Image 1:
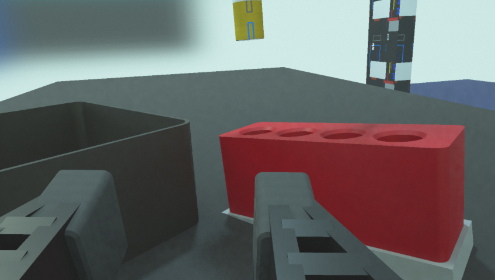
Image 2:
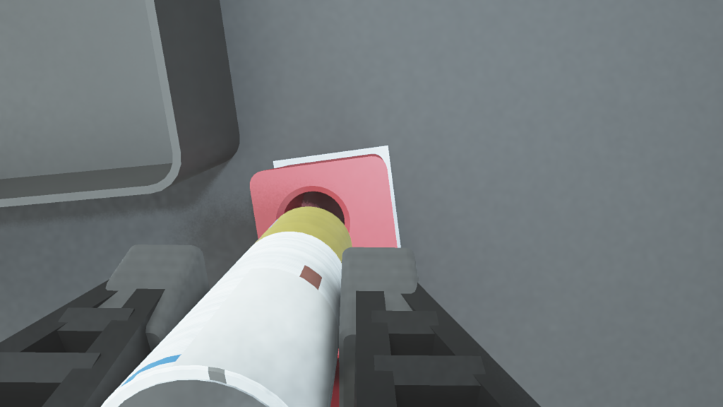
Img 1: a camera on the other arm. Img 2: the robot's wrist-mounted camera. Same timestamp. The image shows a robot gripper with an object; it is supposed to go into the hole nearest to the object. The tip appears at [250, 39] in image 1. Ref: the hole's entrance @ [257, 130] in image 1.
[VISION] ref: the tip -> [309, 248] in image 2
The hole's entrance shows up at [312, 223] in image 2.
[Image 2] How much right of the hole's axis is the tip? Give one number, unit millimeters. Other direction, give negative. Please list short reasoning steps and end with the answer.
Tip at [309, 248], hole at [312, 223]
Gap along the axis ≈ 57.9 mm
Pushed straight in, it lands at [333, 211]
Its miss has a component of 20.5 px right
Scale that way ≈ 2.98 px/mm
Offset = 20.5 / 2.98 = 6.9 mm
=> 6.9
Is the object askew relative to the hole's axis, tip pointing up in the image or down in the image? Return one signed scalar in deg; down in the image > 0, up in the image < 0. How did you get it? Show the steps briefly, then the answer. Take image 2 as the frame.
Tip at [309, 248]
50 mm back along its center line: [248, 374]
If it were straight, that would be at [244, 351]
The difference has a component of 23.6 px down in the image
At about 8.93 px/mm, that's 23.6 / 8.93 = 2.6 mm
Its rear end leans asin(2.6 / 50) = 3° that way, so its tip points up in the image
=> -3
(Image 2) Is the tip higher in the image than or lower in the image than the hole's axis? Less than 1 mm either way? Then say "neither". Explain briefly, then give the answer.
Tip at [309, 248], hole at [312, 223]
Gap along the axis ≈ 57.9 mm
Pushed straight in, it lands at [333, 211]
Its miss has a component of 12.2 px up in the image
Scale that way ≈ 2.96 px/mm
Offset = 12.2 / 2.96 = 4.1 mm
=> Higher
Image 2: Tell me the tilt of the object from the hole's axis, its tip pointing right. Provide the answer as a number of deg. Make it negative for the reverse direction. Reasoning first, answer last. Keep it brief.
Tip at [309, 248]
50 mm back along its center line: [248, 374]
If it were straight, that would be at [244, 351]
The difference has a component of 3.7 px right
At about 9.3 px/mm, that's 3.7 / 9.3 = 0.4 mm
Its rear end leans asin(0.4 / 50) = 0° that way
=> 0
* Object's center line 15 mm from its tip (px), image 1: [248, 15]
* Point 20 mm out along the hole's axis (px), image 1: [253, 100]
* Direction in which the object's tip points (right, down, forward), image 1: [0.08, 0.97, 0.25]
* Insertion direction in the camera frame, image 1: [0.12, 0.97, 0.21]
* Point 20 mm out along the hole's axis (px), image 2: [303, 234]
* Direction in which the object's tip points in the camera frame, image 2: [0.03, -0.18, 0.98]
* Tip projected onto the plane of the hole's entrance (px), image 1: [260, 128]
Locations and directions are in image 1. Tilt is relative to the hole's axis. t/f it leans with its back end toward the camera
true
